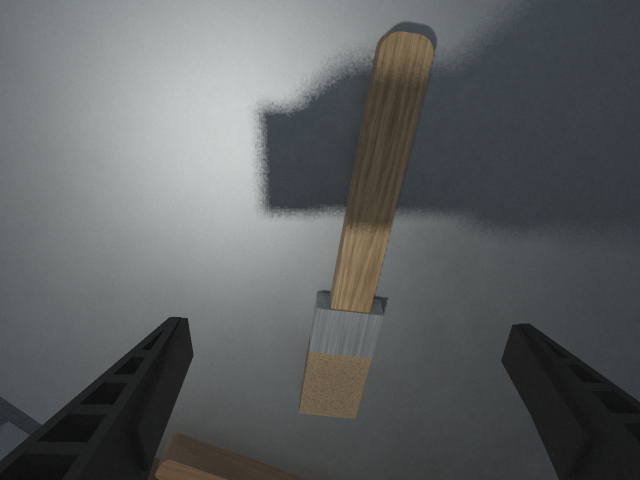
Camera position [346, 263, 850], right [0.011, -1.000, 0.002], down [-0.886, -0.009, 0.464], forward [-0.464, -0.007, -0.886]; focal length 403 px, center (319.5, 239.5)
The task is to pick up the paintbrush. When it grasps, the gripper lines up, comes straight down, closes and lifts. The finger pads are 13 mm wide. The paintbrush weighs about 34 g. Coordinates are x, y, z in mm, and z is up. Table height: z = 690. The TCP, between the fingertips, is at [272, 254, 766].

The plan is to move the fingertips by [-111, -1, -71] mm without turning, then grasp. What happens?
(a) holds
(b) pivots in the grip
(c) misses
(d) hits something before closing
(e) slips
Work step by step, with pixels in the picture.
Open fingertips: [257, 404] and [410, 407]
Their height above the table: 5 mm
Way in: clear.
The fingers overlap it by 7 mm from their tips.
Width at the pads: 30 mm
Once gripped, the pads press on it head-on.
Weight: about 34 g
Center of mass: [353, 285], 79 mm horizontally from the middle of where it's gripped
The pads can hold that.
Answer: a

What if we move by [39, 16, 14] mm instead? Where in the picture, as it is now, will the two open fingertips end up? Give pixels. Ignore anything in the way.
[57, 229] and [498, 239]

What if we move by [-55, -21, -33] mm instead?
[285, 387] and [494, 391]

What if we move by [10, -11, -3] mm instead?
[230, 300] and [551, 307]

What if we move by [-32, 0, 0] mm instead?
[205, 418] and [482, 423]

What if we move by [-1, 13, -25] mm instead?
[172, 287] and [434, 292]

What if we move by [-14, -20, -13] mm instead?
[272, 342] and [541, 347]
